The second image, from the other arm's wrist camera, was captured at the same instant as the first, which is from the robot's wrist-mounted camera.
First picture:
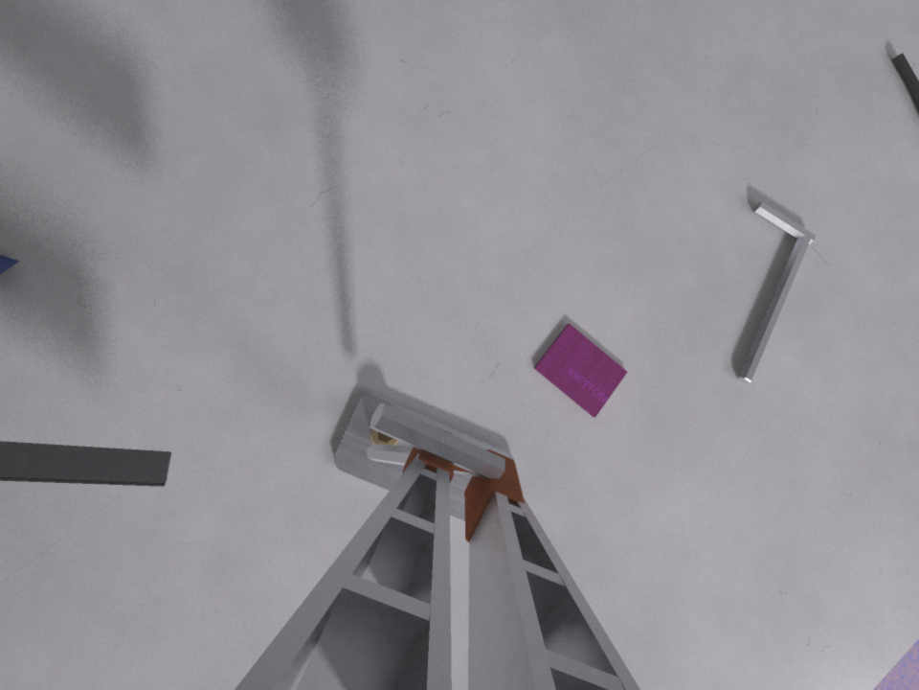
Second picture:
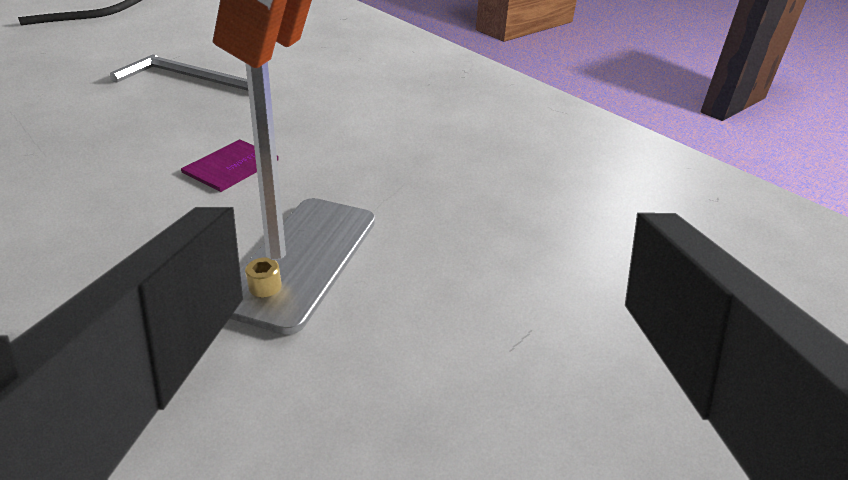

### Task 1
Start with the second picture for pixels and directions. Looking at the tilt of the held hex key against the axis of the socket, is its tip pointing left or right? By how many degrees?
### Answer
left, 3°
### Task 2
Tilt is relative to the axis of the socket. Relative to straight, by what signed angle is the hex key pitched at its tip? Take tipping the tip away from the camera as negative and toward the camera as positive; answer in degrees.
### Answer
+18°
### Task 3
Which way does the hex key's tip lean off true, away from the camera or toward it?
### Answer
Toward
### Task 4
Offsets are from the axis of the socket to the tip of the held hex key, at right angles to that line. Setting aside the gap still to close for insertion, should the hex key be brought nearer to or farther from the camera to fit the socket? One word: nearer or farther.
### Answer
farther
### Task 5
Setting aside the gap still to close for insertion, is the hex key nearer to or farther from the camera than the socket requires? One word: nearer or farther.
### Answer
nearer
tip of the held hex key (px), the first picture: (373, 452)
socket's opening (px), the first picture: (385, 434)
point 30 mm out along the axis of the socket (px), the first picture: (387, 437)
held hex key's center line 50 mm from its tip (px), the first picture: (435, 459)
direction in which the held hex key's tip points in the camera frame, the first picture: [-0.46, 0.15, 0.87]
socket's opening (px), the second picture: (261, 267)
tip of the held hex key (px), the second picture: (276, 256)
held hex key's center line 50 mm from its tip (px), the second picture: (258, 84)
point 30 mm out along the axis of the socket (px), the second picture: (247, 186)
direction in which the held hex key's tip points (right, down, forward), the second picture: [0.01, 0.94, 0.34]
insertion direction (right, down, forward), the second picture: [-0.03, 0.79, 0.62]
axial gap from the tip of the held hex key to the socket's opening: 7 mm
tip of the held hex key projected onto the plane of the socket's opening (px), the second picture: (279, 275)
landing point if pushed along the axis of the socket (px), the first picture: (374, 451)
